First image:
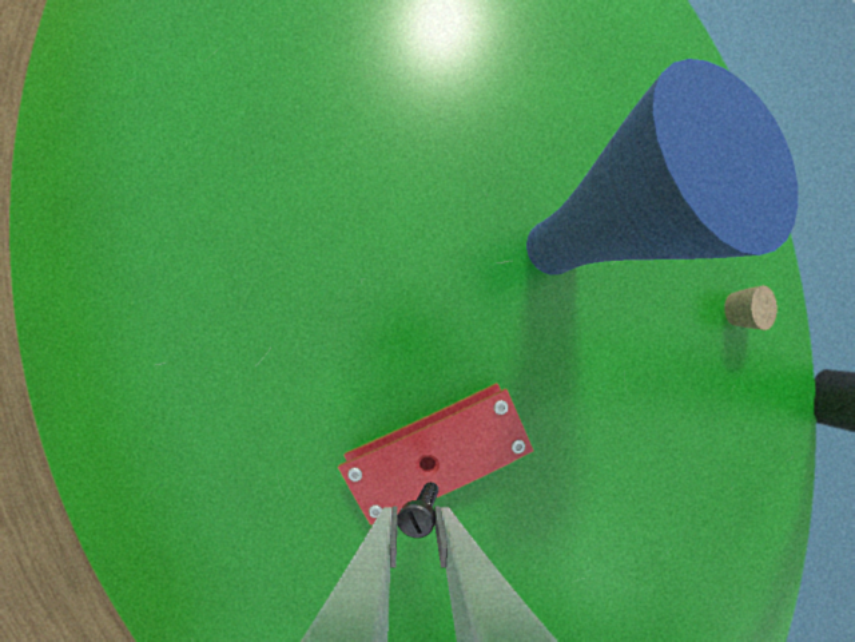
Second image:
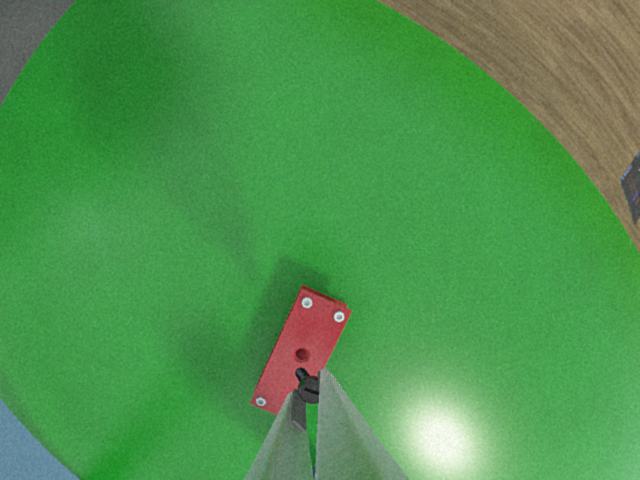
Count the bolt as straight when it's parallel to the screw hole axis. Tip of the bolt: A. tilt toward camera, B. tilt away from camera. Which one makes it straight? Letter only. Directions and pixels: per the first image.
A

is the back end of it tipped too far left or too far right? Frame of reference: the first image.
left

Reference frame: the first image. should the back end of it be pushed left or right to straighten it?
right

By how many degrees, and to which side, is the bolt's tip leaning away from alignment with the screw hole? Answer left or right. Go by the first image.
13 degrees, right
